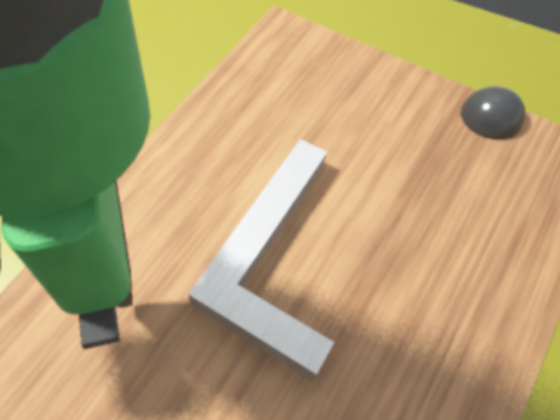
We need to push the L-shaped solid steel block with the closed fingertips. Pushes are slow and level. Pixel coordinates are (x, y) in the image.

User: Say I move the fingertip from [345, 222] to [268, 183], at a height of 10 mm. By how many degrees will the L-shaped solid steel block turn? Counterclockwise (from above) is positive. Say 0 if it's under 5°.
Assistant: 19
